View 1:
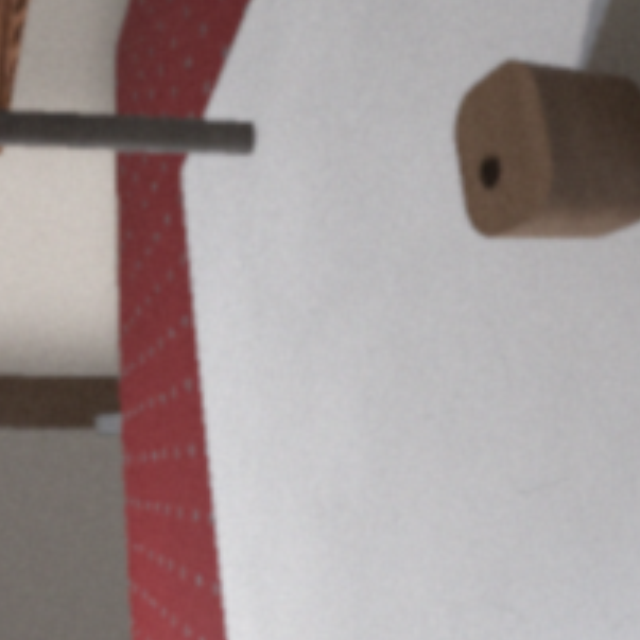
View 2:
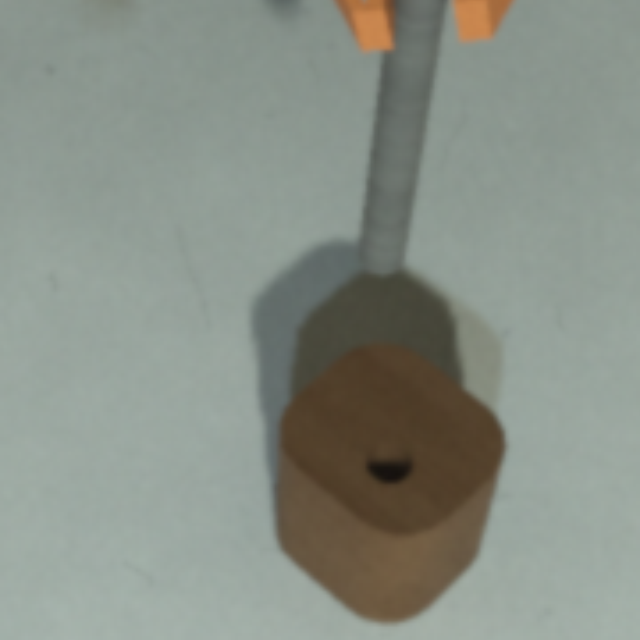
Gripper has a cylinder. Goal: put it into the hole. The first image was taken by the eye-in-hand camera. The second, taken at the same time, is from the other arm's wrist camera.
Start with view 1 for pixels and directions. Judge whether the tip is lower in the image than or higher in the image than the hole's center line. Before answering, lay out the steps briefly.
Tip at [250, 138], hole at [489, 171]
Gap along the axis ≈ 43.1 mm
Pushed straight in, it lands at [479, 153]
Its miss has a component of 17.0 px up in the image
Scale that way ≈ 5.7 px/mm
Offset = 17.0 / 5.7 = 3.0 mm
=> higher
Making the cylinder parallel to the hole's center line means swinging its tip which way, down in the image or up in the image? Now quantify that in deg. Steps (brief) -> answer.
Tip at [250, 138]
30 mm back along its center line: [56, 129]
If it were straight, that would be at [56, 127]
The difference has a component of 2.3 px down in the image
At about 6.77 px/mm, that's 2.3 / 6.77 = 0.3 mm
Its rear end leans asin(0.3 / 30) = 1° that way, so its tip points up in the image
=> down, 1 degree
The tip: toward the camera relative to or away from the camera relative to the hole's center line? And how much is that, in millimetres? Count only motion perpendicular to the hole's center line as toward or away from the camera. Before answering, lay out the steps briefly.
View 1: tip at [250, 138], hole at [489, 171]
View 2: tip at [381, 255], hole at [389, 463]
Let g be the gap along the axis, d the offset away from view 1's camera, and s the offset downward in view 1
s ≈ -3.0 mm
In view 1 it looks 36.9 mm out along the axis: 0.81 g + 0.58 d + 0.01 s = 36.9
In view 2 it looks 23.5 mm out along the axis: 0.53 g - 0.46 d - 0.71 s = 23.5
Solving: g = 43.2 mm, d = 3.3 mm
=> away, 3.3 mm
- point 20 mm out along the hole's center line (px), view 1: [390, 165]
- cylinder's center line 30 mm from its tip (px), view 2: [408, 66]
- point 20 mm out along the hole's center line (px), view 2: [402, 379]
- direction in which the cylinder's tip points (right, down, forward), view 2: [-0.04, 0.45, 0.89]
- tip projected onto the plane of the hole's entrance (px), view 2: [357, 454]
